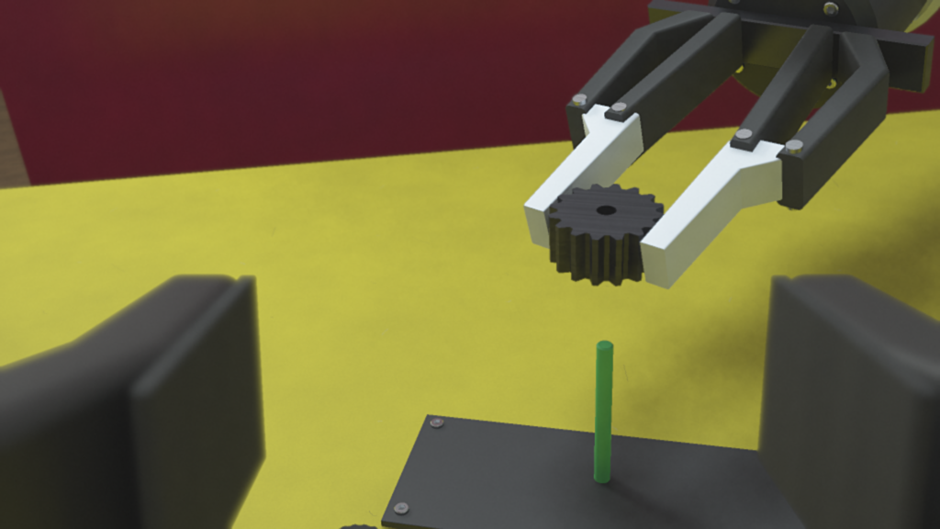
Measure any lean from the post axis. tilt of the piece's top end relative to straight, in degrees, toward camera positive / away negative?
+3°
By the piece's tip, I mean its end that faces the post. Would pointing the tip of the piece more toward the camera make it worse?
No
